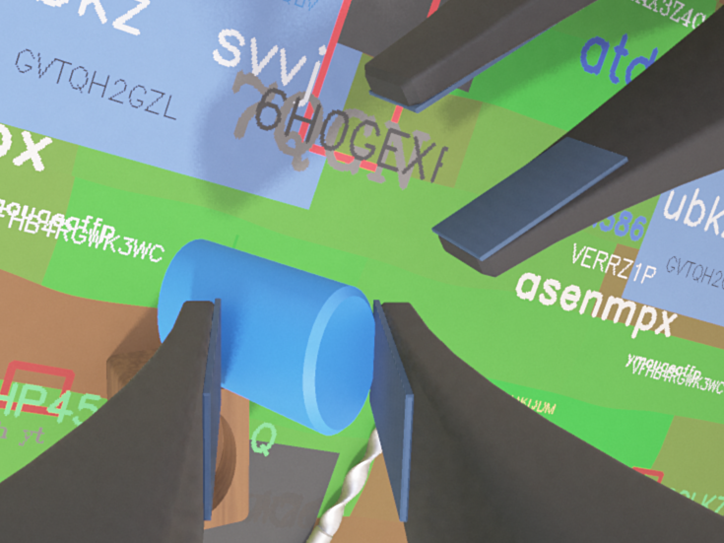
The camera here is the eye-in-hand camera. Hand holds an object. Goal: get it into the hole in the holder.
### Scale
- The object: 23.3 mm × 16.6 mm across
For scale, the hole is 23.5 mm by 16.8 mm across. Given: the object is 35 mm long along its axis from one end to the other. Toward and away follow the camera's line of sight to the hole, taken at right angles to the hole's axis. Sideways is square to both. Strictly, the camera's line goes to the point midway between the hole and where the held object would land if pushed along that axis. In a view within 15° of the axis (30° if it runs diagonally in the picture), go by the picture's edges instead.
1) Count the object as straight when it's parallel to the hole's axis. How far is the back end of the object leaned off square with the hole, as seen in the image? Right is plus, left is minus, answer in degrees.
19°
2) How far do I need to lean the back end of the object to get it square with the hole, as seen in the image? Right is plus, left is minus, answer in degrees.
-19°
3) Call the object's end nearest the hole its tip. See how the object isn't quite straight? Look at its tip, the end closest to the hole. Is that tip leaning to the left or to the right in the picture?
Left
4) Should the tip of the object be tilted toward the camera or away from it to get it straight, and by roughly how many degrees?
Away from the camera, 13°
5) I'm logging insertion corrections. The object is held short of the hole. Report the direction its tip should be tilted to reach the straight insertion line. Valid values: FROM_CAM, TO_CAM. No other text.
FROM_CAM
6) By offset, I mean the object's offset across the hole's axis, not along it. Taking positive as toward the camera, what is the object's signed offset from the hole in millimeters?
+30 mm
